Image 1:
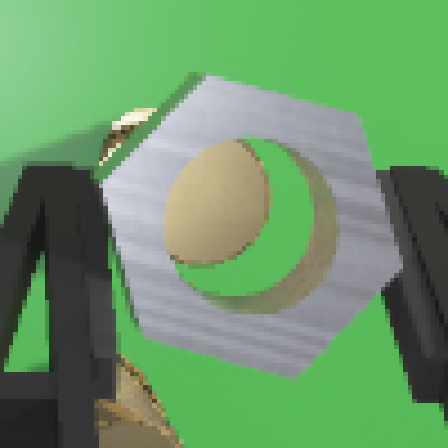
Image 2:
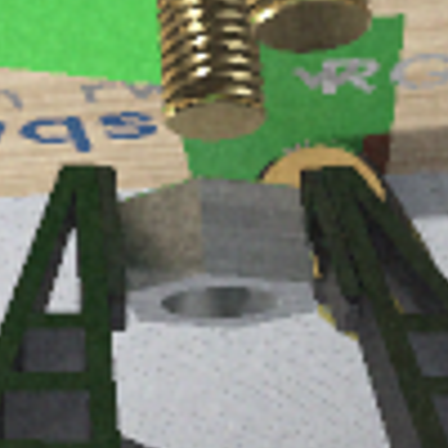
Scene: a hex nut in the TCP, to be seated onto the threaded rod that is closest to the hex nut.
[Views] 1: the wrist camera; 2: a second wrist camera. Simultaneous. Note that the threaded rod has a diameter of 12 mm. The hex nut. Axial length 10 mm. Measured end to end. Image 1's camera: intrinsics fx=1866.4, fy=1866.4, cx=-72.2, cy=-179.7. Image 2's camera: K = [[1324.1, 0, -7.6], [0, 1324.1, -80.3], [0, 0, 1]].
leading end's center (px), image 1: [231, 212]
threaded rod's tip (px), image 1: [201, 196]
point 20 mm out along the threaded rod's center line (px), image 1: [237, 219]
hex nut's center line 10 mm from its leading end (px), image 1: [251, 225]
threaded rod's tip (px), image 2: [215, 122]
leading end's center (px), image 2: [213, 209]
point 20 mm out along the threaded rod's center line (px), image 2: [229, 300]
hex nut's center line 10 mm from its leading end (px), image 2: [220, 301]
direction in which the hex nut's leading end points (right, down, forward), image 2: [0.01, -0.86, 0.51]
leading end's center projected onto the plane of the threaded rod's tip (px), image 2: [207, 120]
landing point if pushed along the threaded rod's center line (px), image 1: [213, 201]
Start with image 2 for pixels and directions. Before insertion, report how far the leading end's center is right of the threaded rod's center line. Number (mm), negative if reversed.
-1
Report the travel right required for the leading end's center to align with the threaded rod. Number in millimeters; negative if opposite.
+1
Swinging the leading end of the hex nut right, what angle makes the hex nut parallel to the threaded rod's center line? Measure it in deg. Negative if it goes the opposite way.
0
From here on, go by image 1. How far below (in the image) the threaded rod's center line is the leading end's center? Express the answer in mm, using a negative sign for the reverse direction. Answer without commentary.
0
